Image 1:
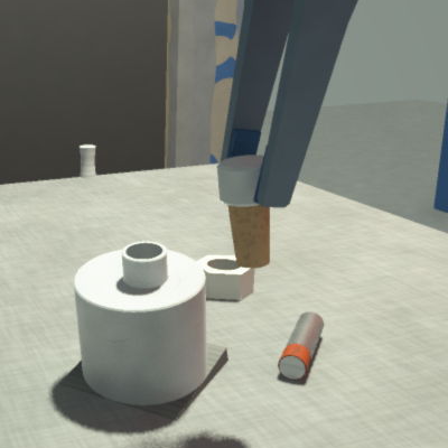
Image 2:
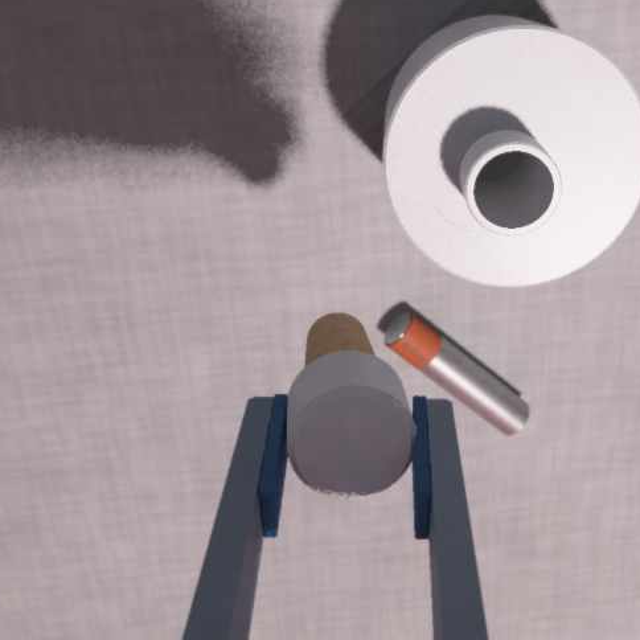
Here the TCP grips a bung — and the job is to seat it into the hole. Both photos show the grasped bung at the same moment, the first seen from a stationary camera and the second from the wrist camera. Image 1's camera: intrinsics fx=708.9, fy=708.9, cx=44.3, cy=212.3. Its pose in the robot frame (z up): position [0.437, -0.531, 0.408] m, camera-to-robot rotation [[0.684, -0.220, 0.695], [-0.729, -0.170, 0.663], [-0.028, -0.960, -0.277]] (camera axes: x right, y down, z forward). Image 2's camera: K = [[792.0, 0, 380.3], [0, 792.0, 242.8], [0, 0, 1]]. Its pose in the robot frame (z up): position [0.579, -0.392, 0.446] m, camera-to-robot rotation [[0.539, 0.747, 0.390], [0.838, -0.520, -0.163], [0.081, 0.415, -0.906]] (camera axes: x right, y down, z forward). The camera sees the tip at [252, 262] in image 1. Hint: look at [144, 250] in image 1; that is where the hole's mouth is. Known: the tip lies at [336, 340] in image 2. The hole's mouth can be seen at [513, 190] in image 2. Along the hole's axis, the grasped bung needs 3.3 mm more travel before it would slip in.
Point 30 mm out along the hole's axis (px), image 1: [139, 172]
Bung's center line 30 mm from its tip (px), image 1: [246, 173]
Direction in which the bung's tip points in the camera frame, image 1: [0.15, 0.95, 0.27]
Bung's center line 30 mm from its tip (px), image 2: [350, 431]
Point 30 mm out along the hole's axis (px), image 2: [546, 248]
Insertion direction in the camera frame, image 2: [0.02, -0.32, 0.95]
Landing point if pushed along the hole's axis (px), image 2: [338, 332]
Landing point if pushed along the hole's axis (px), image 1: [252, 271]
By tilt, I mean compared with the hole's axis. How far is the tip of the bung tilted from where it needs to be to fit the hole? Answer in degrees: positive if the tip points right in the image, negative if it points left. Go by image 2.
-8°
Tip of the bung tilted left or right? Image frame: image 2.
Left
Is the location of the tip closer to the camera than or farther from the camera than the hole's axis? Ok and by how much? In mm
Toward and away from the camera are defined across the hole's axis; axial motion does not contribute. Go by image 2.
Farther, 23 mm
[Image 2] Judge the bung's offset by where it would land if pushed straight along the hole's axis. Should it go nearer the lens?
Yes
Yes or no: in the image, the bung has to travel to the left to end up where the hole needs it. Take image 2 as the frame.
No
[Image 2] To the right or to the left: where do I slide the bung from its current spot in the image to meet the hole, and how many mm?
To the right, 33 mm
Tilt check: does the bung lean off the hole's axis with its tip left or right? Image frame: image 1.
Right
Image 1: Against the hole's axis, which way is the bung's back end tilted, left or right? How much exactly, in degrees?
Left, 4 degrees
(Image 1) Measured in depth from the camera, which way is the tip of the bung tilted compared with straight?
Toward the camera
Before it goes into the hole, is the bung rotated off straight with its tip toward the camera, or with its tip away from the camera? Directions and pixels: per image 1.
It's rotated with its tip toward the camera.
